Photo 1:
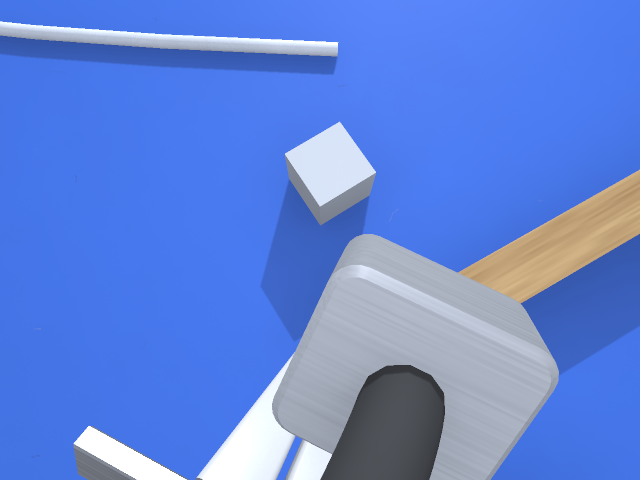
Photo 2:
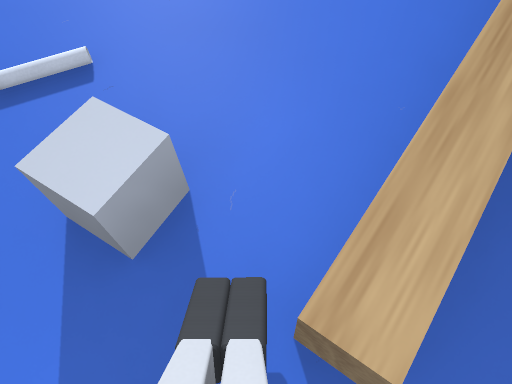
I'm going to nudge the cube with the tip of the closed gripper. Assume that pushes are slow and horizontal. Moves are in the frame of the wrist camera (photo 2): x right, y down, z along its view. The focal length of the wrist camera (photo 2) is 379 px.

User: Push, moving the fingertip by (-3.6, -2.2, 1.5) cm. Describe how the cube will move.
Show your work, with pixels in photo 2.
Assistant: The push goes from (231, 293) to (105, 201).
In photo 2, it goes mostly left.
The center of mass is at (112, 179). Projected to the push's height, it's at (116, 184).
The push's line passes below the center of mass.
Pushing left, below the center of mass, turns it clockwise.
Answer: It slides, and turns clockwise by about 40° (seen from above).
